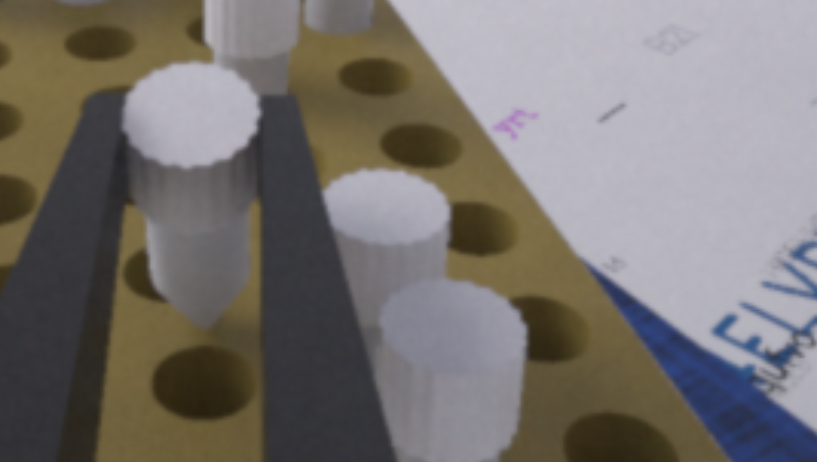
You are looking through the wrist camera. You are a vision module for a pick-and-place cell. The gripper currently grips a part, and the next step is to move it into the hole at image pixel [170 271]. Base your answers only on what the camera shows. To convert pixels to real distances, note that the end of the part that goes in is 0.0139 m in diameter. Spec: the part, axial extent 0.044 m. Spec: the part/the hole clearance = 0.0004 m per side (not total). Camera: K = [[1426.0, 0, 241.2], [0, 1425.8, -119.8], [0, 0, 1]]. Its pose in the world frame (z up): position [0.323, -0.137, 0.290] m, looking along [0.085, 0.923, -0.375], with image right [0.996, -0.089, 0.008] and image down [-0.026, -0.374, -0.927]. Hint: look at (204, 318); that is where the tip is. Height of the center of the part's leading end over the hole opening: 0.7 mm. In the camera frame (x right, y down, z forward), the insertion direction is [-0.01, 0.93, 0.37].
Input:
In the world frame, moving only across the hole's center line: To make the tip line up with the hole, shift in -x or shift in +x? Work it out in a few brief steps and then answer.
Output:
Move right ≈ -4.9 mm, along [1.00, -0.05, 0.00]
Move away from the camera ≈ 11.8 mm, along [0.05, 1.00, 0.00]
x: -4.9 × 1.0 + 11.8 × 0.05 = -4.3 mm
Answer: -x
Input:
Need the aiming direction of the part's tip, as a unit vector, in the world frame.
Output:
[0.05, 0.29, -0.95]
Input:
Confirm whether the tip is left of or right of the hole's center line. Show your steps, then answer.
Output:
Tip at (204, 318), hole at (170, 271)
Gap along the axis ≈ 0.7 mm
Pushed straight in, it lands at (204, 321)
Its miss has a component of 33.0 px right
Scale that way ≈ 6.72 px/mm
Offset = 33.0 / 6.72 = 4.9 mm
Answer: Right
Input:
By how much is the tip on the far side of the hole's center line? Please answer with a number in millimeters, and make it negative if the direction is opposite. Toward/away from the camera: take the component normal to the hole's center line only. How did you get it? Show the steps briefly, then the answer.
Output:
Tip at (204, 318), hole at (170, 271)
Gap along the axis ≈ 0.7 mm
Pushed straight in, it lands at (204, 321)
Its miss has a component of 51.1 px towards the camera
Scale that way ≈ 4.33 px/mm
Offset = 51.1 / 4.33 = 11.8 mm
Answer: -11.8
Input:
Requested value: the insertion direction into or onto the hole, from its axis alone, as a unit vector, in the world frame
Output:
[0.00, 0.00, -1.00]
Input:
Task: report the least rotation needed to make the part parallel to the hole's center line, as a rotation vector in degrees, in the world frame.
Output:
[-17, 3, 0]
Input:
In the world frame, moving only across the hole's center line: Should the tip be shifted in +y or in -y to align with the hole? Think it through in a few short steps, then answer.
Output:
Move right ≈ -4.9 mm, along [1.00, -0.05, 0.00]
Move away from the camera ≈ 11.8 mm, along [0.05, 1.00, 0.00]
y: -4.9 × -0.05 + 11.8 × 1.0 = 12.0 mm
Answer: +y
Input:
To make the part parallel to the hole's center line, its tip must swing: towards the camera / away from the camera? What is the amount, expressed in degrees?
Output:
Towards, 17 degrees
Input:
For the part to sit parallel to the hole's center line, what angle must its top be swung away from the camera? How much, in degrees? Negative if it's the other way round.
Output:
17
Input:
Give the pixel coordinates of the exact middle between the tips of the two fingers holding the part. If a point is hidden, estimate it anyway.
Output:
(193, 131)
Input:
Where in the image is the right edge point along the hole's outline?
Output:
(218, 270)
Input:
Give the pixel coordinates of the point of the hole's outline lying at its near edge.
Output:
(170, 302)
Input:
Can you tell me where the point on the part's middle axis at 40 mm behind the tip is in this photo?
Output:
(192, 135)
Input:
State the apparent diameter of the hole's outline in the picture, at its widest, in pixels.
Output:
96 px
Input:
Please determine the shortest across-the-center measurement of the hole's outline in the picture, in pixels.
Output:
60 px
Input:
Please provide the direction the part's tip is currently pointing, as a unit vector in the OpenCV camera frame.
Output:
[0.02, 0.77, 0.63]
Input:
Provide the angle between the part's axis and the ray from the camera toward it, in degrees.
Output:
34 degrees
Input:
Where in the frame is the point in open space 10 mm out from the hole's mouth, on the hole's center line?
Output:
(169, 216)
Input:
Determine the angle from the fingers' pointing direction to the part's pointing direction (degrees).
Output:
73 degrees
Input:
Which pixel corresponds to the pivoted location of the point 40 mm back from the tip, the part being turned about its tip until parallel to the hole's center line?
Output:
(203, 76)
